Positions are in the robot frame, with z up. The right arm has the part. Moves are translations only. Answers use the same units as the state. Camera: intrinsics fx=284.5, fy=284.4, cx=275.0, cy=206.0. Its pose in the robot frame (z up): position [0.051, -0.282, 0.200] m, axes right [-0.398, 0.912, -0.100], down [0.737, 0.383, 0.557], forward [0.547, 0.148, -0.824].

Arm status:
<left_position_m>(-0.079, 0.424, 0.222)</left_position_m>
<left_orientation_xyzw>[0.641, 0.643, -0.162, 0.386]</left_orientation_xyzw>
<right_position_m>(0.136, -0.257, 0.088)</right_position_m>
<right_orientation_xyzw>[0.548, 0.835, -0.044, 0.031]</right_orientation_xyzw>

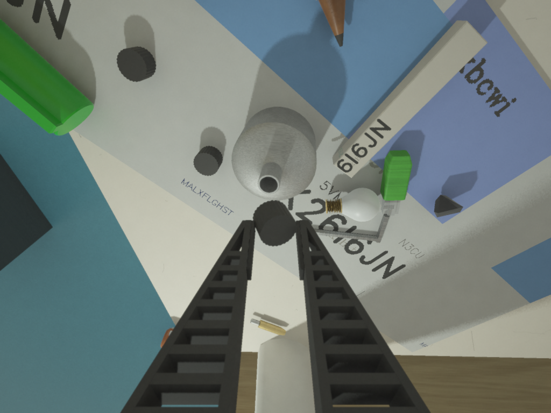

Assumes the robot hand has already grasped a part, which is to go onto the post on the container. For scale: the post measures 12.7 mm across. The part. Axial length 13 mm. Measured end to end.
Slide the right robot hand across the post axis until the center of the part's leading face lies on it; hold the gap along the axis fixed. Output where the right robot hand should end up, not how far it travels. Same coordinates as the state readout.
(0.132, -0.263, 0.088)
